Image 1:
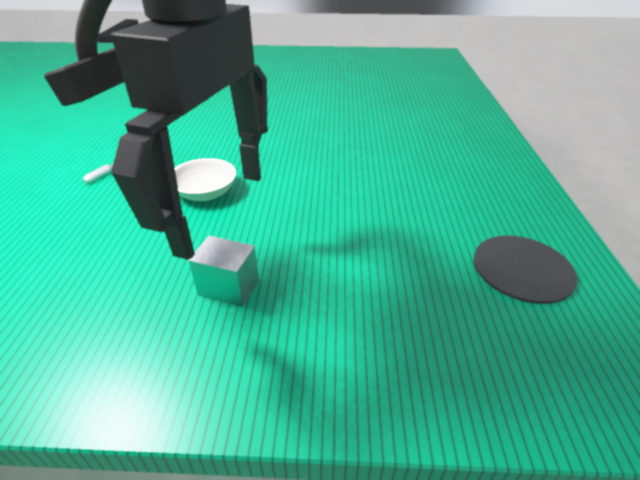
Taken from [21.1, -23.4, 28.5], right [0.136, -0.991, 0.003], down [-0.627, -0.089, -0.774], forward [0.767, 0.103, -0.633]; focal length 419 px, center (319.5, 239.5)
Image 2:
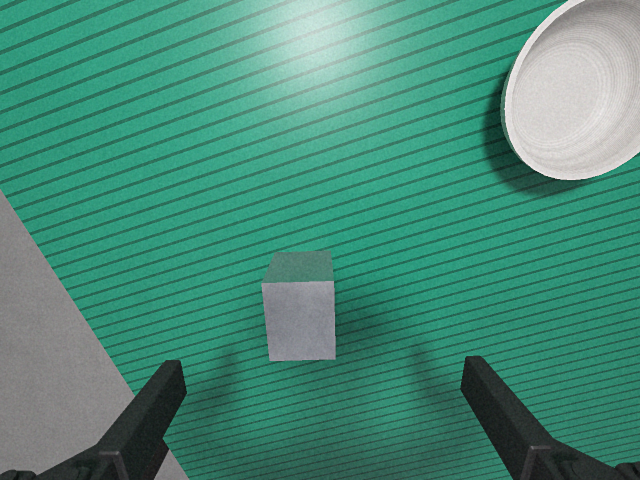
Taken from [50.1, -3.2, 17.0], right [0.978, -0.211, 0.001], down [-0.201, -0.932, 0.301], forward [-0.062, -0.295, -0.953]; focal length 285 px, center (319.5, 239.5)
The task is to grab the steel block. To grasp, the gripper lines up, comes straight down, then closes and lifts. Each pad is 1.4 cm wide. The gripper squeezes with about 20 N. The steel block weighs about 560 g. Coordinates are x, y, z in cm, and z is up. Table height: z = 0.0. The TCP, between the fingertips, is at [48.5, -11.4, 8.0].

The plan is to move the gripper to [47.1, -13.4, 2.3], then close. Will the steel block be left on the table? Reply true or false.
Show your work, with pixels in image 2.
Open fingertips: [216, 335] and [395, 333]
Their height above the table: 2.3 cm
Way in: clear.
The fingers overlap it by 2.0 cm from their tips.
Width at the pads: 3.5 cm
Once gripped, the pads press on it head-on.
Weight: about 560 g
Center of mass: [302, 301], 2.1 cm horizontally from the middle of where it's gripped
The pads can hold that.
Answer: false

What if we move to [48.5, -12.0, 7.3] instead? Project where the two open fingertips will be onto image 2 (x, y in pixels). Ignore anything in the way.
[197, 375] and [454, 371]

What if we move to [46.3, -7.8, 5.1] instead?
[140, 274] and [379, 270]
